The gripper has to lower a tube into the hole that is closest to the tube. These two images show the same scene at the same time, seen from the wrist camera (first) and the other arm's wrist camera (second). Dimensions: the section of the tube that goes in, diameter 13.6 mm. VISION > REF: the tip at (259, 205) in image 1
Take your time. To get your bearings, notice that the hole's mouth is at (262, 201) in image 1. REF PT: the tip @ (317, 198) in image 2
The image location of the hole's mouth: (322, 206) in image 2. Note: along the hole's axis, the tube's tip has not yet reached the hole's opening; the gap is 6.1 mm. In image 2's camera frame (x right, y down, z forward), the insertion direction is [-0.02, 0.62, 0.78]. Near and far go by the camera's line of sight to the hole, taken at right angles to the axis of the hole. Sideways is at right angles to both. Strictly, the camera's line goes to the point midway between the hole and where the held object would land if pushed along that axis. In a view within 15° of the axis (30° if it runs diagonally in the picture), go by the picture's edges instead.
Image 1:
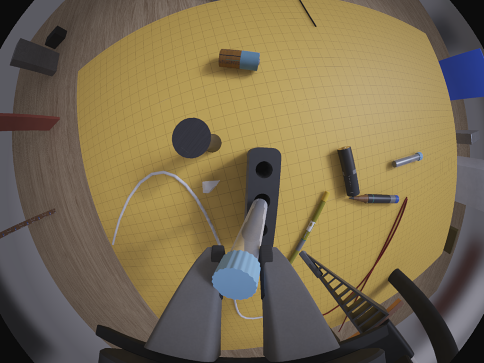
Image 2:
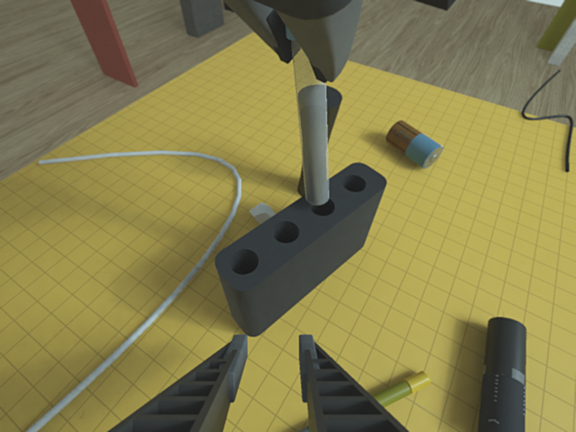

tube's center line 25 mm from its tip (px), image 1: (256, 215)
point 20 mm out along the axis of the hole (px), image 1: (265, 208)
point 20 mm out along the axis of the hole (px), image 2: (325, 182)
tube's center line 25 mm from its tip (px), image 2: (315, 162)
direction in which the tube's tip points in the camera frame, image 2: [0.11, 0.72, 0.68]
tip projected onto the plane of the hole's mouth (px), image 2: (316, 205)
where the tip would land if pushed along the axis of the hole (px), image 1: (259, 203)
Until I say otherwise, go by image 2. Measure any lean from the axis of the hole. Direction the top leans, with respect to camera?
Away from the camera.
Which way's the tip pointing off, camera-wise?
Toward the camera.
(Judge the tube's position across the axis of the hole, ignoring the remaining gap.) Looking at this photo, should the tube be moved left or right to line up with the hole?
It should be moved right.
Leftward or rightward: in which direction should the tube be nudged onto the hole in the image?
Rightward
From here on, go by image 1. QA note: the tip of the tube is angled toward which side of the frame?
Right
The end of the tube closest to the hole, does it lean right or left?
It leans right.
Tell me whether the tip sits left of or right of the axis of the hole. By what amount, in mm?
3.3 mm left
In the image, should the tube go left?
No
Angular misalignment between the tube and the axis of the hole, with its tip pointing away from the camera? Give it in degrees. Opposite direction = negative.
+4.3
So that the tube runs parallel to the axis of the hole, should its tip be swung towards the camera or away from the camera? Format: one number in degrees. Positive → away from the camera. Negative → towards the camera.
-4.3
